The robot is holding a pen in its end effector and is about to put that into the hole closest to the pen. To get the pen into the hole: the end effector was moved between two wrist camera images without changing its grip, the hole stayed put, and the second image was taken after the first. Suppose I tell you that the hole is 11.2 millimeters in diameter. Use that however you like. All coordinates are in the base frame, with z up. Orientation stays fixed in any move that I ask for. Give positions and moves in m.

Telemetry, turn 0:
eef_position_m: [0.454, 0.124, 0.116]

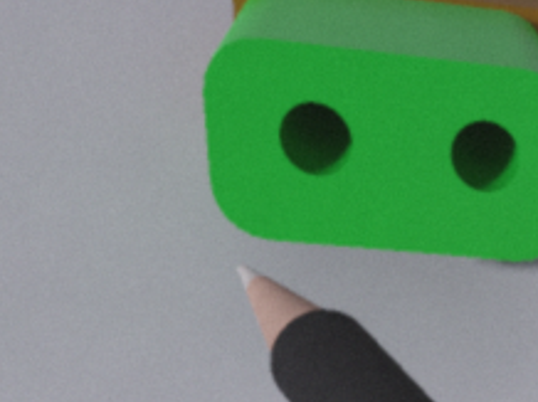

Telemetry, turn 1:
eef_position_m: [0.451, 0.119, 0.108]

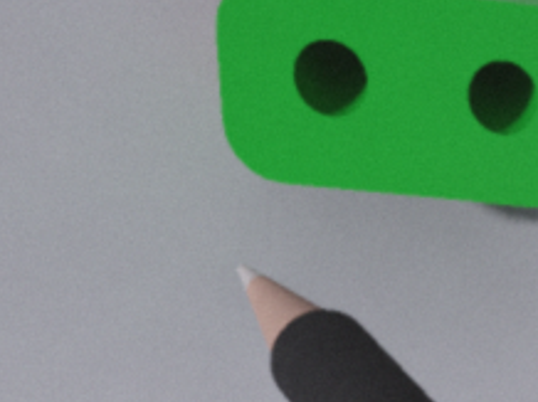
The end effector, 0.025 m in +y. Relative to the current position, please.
[0.000, 0.025, 0.000]
